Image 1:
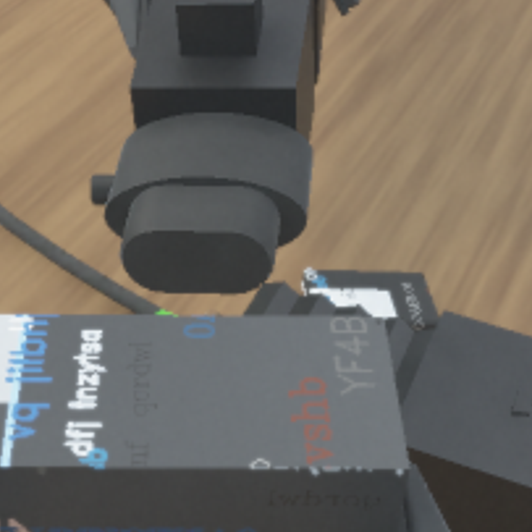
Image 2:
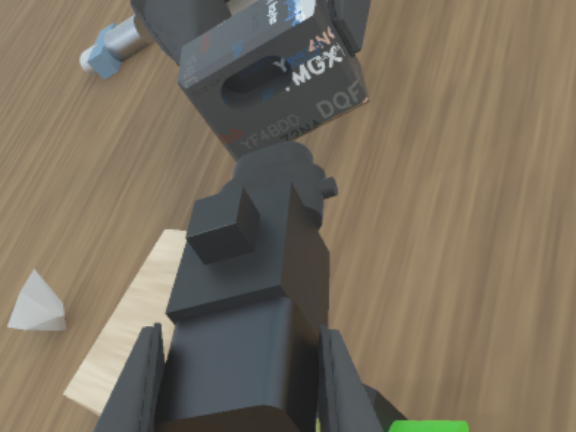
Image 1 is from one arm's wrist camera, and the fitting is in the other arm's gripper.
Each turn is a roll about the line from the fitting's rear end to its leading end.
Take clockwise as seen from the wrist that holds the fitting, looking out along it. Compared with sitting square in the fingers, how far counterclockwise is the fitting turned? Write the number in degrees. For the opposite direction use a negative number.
27
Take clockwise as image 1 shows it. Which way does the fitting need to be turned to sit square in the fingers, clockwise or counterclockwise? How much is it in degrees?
27° counterclockwise
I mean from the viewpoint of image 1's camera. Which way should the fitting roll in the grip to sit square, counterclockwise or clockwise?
counterclockwise
